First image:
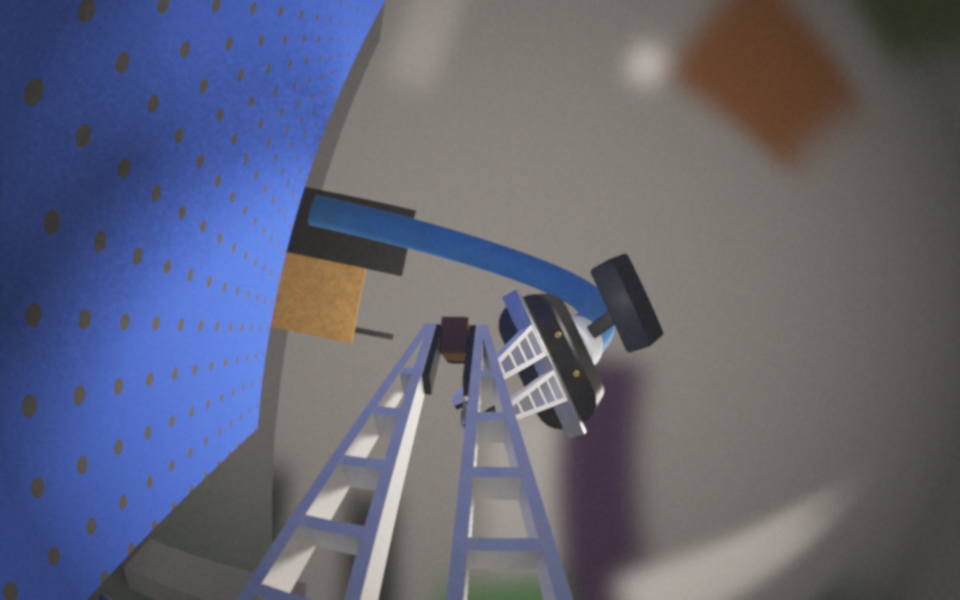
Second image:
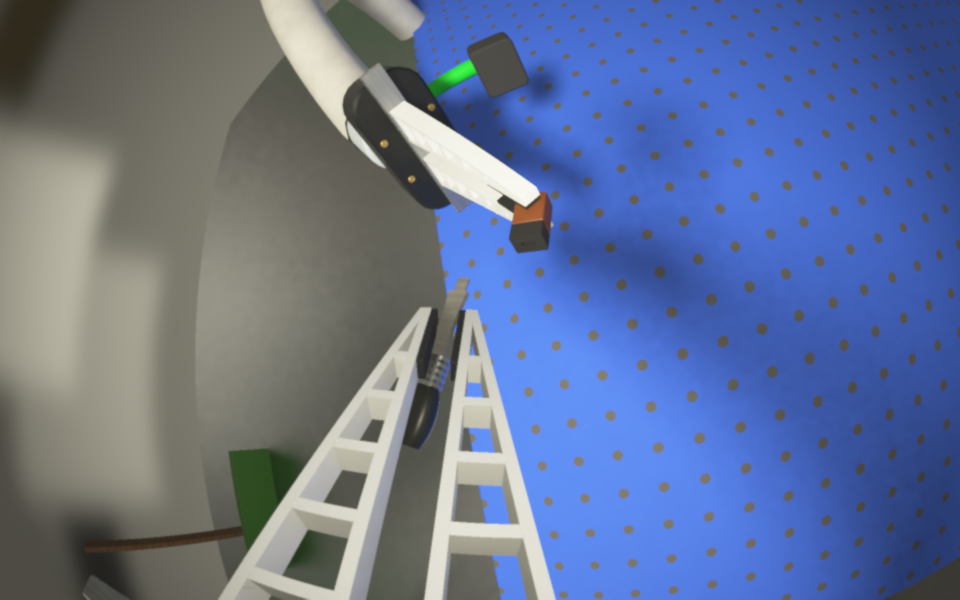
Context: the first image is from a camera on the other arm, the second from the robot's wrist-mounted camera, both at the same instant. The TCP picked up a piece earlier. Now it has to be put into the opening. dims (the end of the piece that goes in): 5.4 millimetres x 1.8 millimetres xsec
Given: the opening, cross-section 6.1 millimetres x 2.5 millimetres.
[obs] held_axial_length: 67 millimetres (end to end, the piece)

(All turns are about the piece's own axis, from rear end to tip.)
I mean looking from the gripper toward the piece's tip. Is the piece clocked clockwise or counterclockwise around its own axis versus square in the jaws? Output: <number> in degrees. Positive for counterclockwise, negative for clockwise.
26
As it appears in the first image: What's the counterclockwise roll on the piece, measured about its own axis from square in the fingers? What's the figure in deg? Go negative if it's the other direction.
-26
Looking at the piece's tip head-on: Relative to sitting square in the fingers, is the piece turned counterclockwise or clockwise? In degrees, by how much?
clockwise, 26 deg
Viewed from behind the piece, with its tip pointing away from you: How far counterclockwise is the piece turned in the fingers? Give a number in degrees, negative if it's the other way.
26
